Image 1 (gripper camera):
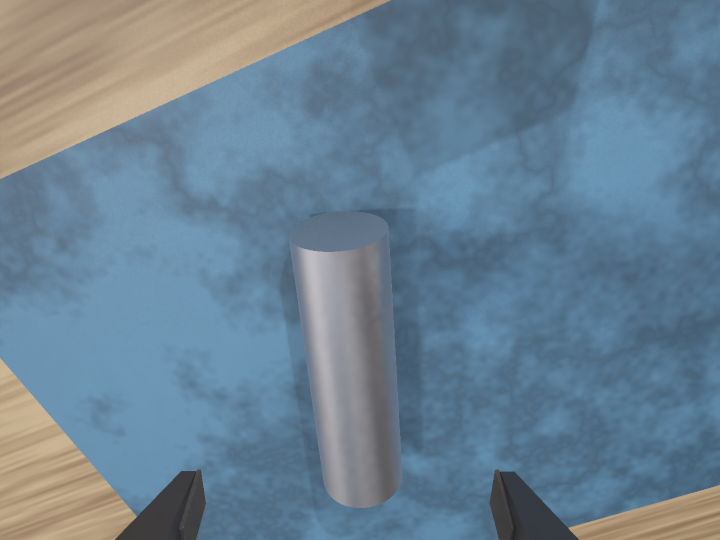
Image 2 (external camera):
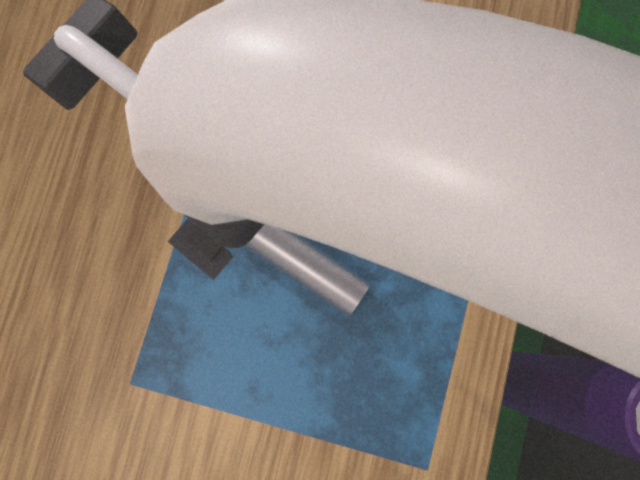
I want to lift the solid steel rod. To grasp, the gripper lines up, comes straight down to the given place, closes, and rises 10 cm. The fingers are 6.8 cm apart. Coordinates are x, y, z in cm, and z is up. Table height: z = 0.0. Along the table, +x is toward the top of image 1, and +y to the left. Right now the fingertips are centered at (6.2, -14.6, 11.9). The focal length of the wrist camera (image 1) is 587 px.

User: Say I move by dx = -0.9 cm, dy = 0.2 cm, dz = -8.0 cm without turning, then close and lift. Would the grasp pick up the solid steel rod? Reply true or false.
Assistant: false
